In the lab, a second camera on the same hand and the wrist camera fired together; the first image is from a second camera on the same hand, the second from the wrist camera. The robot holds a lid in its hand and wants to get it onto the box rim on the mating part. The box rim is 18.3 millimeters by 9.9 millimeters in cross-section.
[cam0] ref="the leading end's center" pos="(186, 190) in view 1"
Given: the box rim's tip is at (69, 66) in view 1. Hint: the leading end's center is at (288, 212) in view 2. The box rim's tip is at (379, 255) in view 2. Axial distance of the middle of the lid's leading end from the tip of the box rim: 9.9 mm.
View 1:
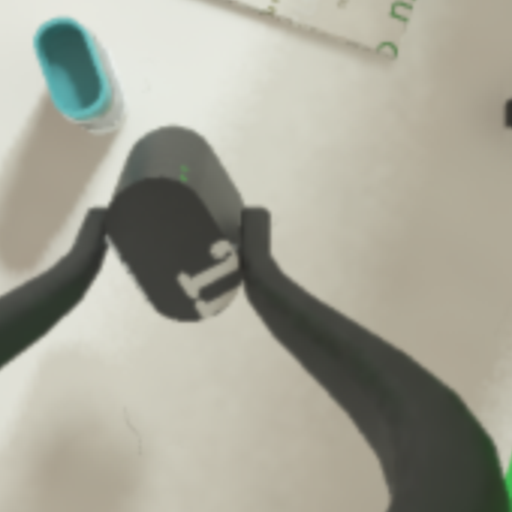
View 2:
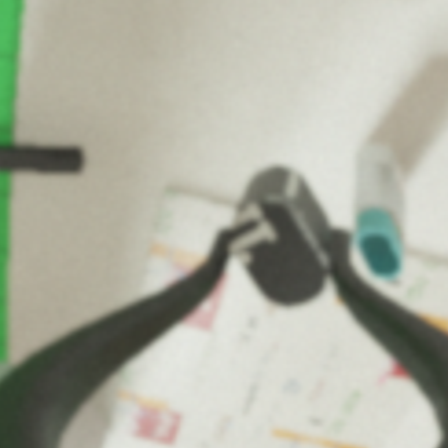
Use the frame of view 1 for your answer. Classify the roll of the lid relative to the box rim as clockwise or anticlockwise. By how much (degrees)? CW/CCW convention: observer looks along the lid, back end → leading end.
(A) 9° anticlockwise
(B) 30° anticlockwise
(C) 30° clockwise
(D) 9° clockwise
A
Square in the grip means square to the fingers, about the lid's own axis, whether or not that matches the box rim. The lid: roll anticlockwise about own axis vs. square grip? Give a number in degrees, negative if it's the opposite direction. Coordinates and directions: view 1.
29
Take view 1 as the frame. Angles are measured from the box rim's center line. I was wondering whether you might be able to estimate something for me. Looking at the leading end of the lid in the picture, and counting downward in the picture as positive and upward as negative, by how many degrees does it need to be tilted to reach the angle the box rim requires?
+21°
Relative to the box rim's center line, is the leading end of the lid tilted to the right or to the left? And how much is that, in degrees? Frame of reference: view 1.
1° right
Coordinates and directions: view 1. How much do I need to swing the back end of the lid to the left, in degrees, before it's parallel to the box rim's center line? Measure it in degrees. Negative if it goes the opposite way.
-1
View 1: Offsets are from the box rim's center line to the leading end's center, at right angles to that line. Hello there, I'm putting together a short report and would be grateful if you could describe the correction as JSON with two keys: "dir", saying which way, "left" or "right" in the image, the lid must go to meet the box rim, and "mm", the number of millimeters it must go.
{"dir": "left", "mm": 21}
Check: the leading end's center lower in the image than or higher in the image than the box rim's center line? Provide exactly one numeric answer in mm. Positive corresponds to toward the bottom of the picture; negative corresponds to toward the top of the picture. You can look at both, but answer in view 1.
22
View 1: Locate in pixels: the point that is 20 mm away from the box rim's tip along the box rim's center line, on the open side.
(50, 51)
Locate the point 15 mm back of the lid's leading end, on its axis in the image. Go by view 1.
(179, 223)
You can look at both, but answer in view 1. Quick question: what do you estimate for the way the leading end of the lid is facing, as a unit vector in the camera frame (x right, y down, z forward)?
[0.00, -0.33, 0.94]
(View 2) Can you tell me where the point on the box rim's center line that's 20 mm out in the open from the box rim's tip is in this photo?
(379, 312)
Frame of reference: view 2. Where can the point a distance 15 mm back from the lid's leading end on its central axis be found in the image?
(283, 235)
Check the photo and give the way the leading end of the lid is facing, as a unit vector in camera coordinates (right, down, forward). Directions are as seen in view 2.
[0.00, -0.33, 0.94]
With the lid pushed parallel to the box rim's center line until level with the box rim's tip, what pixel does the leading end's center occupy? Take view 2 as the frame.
(291, 185)
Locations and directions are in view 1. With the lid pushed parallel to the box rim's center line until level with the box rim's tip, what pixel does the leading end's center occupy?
(188, 191)
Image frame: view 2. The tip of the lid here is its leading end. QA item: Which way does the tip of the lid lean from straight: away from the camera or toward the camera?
The tip leans 21° away from the camera.
